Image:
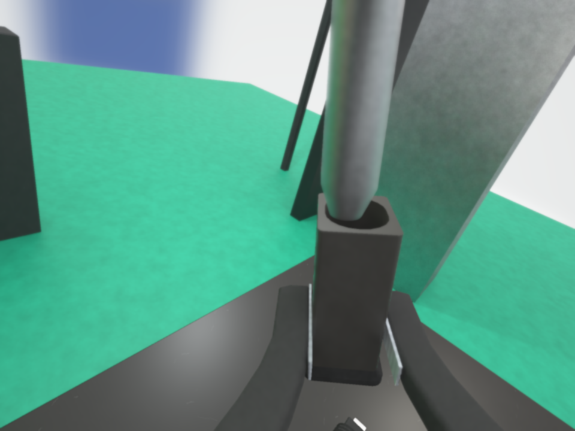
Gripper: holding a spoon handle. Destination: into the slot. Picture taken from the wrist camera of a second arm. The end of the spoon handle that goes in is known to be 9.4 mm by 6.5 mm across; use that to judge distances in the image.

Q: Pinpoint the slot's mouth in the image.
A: (356, 211)
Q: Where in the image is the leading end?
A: (344, 210)
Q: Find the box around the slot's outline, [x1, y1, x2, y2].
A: [324, 196, 389, 229]
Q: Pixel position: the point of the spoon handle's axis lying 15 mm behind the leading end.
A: (358, 83)
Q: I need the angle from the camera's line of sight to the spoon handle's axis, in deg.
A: 65°
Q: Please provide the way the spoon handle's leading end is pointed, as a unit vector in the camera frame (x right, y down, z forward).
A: [-0.02, 0.90, 0.44]
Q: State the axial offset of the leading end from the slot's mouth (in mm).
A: 11.7 mm
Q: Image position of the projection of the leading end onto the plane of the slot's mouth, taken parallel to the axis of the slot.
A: (337, 285)
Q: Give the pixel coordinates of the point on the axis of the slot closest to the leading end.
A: (362, 157)
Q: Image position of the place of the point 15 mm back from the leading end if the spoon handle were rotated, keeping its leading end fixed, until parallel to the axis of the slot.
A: (358, 83)
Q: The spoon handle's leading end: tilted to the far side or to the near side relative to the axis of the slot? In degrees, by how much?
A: 0°
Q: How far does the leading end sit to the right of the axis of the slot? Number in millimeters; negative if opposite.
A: -1.7
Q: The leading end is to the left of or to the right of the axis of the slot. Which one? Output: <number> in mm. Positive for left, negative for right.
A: 1.7
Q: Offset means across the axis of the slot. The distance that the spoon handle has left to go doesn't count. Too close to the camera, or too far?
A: Too close.
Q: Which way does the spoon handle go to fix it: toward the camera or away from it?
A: Away from the camera, 25.6 mm.
